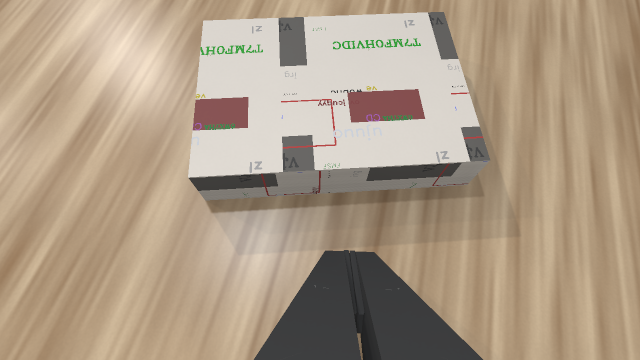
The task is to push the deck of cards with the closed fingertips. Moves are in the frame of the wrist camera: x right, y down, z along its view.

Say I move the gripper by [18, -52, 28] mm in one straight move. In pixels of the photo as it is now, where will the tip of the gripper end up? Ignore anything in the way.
[389, 108]

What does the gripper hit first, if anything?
The deck of cards
